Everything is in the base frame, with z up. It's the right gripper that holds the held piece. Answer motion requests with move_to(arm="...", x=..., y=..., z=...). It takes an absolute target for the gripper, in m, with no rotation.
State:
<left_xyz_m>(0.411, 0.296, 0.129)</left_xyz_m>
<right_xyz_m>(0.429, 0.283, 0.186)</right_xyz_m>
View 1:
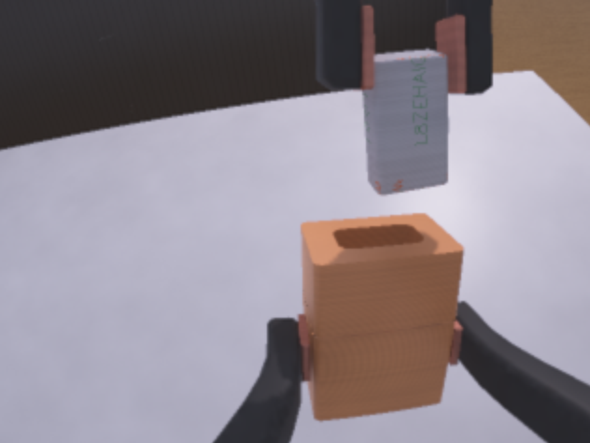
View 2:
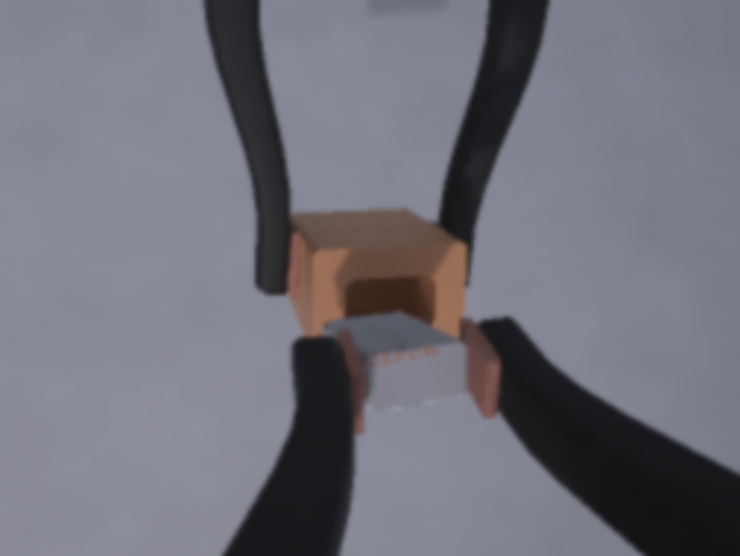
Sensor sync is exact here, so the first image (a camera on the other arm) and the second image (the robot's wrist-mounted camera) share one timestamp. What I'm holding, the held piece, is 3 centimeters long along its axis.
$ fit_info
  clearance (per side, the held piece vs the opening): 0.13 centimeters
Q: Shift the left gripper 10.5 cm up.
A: move_to(arm="left", x=0.411, y=0.296, z=0.234)
